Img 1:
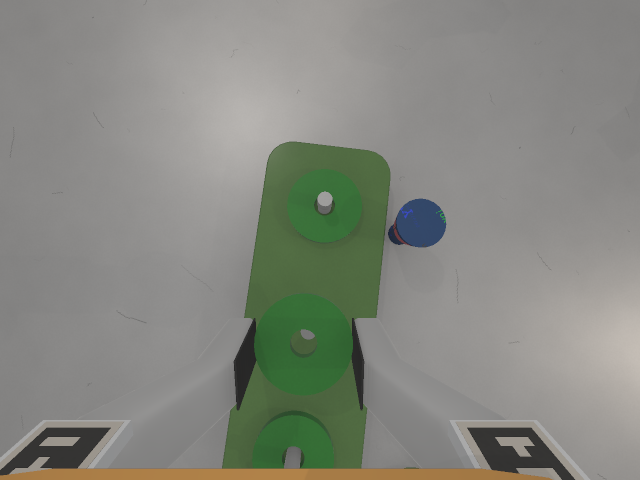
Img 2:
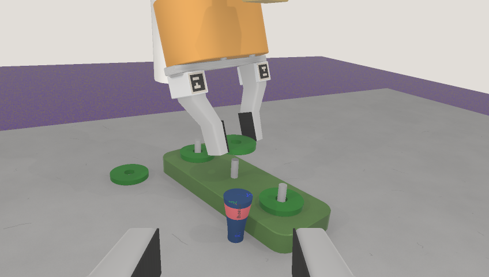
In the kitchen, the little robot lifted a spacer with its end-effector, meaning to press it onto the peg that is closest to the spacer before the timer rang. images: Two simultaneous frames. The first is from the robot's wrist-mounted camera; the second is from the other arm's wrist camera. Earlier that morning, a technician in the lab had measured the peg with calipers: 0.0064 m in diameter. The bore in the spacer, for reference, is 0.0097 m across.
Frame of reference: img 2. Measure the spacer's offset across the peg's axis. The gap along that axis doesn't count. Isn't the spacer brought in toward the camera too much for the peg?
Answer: No

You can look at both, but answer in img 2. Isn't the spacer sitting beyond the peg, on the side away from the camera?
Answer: Yes
